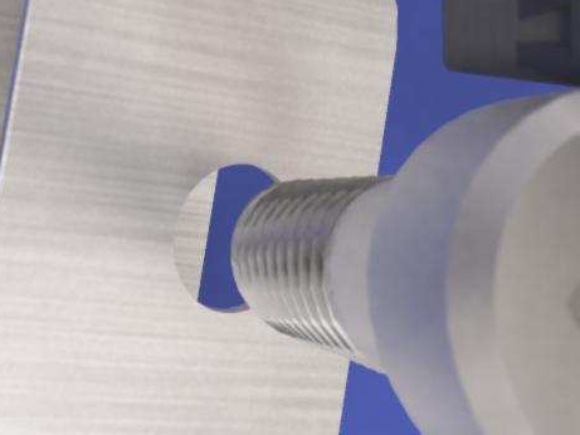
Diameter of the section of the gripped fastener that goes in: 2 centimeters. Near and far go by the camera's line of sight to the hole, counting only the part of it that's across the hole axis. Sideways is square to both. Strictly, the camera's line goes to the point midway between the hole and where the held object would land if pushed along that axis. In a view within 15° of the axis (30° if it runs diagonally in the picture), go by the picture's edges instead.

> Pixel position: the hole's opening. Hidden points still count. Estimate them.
[237, 238]
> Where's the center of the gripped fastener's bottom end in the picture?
[303, 258]
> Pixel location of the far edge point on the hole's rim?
[292, 262]
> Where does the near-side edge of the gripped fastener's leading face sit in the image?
[236, 231]
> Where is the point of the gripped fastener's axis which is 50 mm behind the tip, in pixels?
[549, 298]
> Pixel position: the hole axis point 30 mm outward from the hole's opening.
[410, 315]
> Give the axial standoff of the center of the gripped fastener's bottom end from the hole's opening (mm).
11 mm
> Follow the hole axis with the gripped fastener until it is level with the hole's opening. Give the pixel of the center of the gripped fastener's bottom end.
[250, 235]
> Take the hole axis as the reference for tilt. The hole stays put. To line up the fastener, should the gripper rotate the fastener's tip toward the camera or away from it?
Rotate the tip 23° toward the camera.
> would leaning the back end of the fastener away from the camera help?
yes
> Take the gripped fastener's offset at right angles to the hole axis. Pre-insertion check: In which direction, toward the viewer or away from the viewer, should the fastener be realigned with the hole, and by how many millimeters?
Toward the viewer, 2 mm
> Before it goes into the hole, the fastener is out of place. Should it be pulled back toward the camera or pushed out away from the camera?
Pulled back
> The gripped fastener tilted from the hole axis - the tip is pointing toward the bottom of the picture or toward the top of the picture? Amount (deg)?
down, 5 deg
